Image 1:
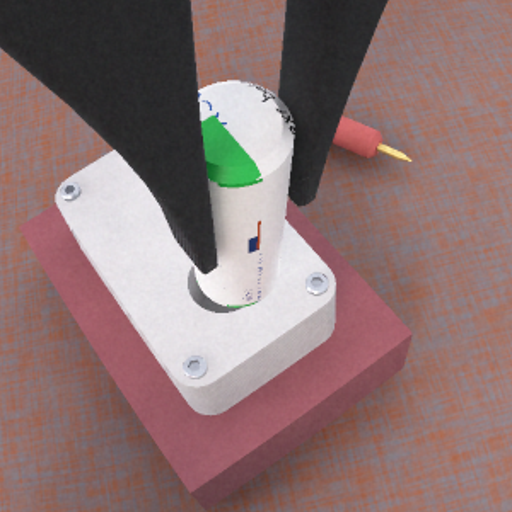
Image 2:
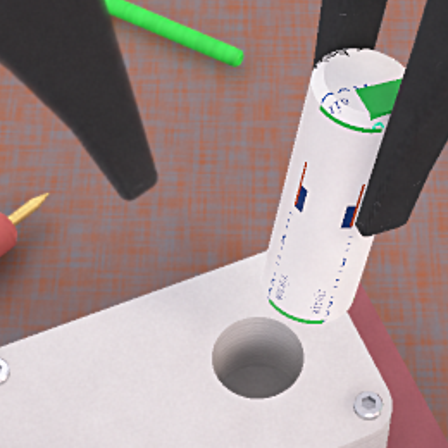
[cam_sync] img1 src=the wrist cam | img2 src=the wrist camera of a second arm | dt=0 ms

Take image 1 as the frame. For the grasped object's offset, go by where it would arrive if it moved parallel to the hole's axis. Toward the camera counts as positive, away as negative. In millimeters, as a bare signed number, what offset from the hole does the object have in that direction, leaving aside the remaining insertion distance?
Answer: 9.6
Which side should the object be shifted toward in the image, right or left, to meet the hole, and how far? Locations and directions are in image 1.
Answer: Left, 3.5 mm
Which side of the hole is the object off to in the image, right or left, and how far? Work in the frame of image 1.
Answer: Right, 3.5 mm
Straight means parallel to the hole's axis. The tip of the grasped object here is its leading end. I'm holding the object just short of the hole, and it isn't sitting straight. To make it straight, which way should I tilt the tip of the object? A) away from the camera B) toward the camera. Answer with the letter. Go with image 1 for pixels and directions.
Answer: B
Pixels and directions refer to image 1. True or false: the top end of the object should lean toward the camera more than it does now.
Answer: False
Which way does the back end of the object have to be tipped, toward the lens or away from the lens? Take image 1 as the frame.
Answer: Away from the lens
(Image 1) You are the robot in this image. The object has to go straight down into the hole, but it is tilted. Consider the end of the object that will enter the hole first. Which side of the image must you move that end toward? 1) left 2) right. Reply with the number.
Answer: 2
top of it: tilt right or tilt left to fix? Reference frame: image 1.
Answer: left
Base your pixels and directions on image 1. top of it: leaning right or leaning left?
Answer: right
